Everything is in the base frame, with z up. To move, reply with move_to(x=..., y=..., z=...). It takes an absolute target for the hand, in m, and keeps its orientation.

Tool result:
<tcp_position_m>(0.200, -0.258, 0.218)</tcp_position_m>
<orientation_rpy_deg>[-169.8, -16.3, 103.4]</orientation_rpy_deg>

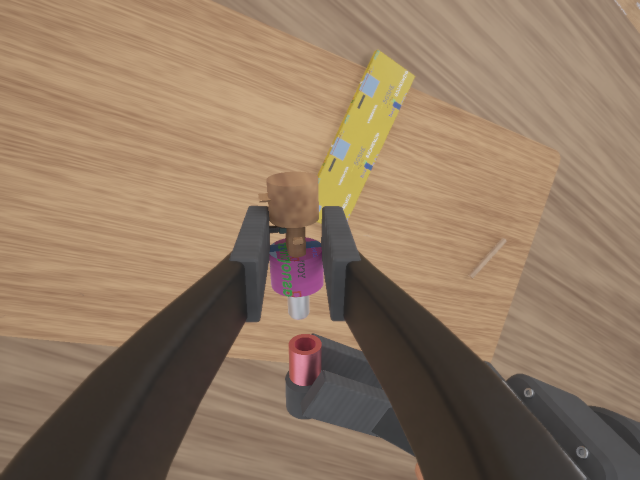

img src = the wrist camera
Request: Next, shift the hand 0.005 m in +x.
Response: move_to(x=0.205, y=-0.258, z=0.218)
